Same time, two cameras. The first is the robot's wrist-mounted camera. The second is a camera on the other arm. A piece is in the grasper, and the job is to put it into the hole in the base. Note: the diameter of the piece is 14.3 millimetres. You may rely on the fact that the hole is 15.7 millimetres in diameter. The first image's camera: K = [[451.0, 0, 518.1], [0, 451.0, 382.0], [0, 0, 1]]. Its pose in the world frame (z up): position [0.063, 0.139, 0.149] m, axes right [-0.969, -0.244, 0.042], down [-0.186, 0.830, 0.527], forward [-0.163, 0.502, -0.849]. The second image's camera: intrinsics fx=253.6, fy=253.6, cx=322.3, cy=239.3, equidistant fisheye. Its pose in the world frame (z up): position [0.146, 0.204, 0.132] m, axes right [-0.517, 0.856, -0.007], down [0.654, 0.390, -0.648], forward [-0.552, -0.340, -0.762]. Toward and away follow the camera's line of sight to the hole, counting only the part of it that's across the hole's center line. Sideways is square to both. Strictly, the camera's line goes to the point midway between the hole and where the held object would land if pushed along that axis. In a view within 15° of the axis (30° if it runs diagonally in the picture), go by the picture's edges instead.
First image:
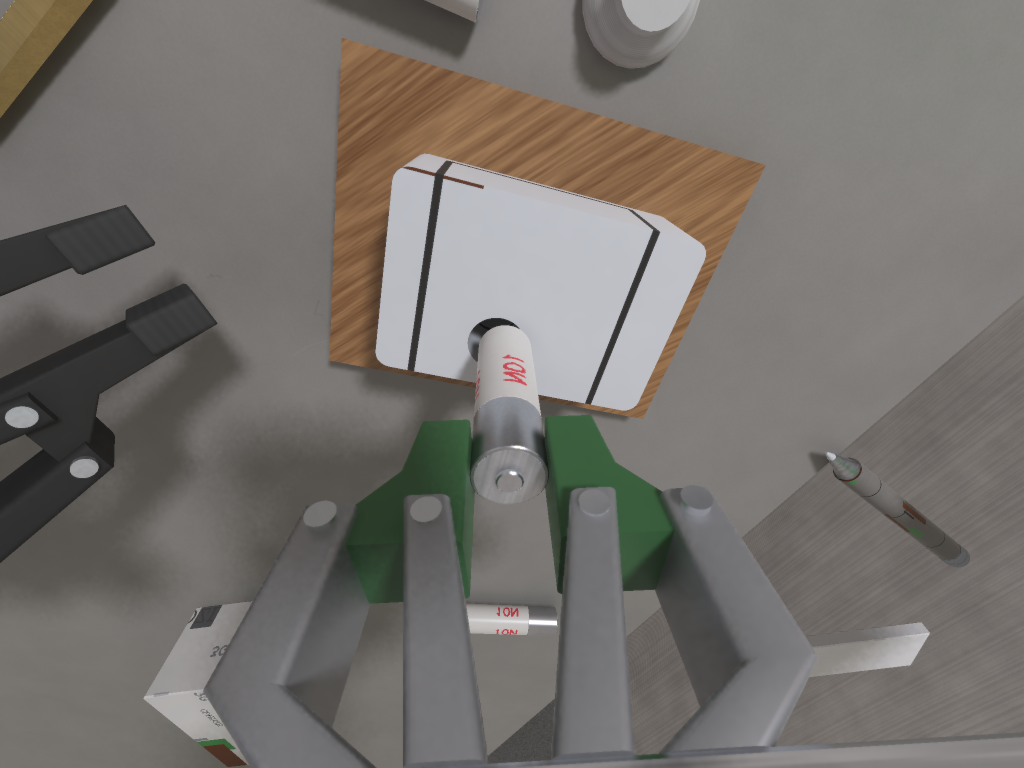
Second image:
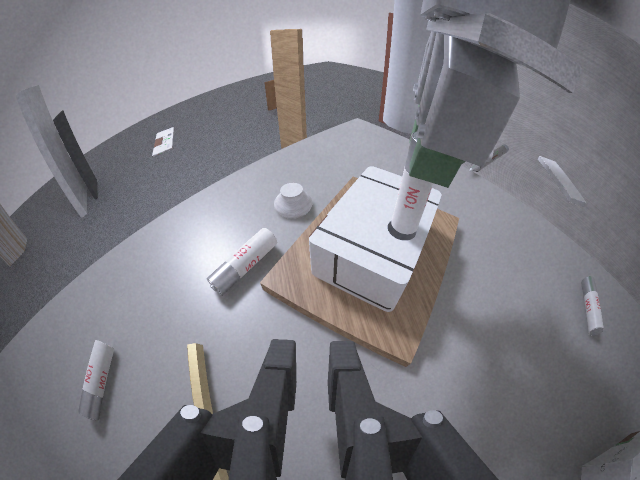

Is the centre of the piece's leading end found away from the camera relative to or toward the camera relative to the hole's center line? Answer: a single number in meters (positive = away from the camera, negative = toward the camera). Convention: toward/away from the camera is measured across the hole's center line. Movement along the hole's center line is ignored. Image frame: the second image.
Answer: +0.0024

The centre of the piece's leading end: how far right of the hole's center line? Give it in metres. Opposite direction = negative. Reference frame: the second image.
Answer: +0.0004
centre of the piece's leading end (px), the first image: (504, 348)
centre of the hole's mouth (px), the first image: (496, 344)
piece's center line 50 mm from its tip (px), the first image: (509, 478)
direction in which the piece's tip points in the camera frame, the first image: [-0.04, -0.53, 0.85]
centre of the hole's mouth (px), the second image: (402, 229)
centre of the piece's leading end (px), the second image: (404, 224)
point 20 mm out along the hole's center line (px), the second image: (411, 199)
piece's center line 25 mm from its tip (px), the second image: (415, 186)
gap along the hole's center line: 0.0013 m
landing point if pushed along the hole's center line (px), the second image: (403, 226)
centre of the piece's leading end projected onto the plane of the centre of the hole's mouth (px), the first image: (504, 346)
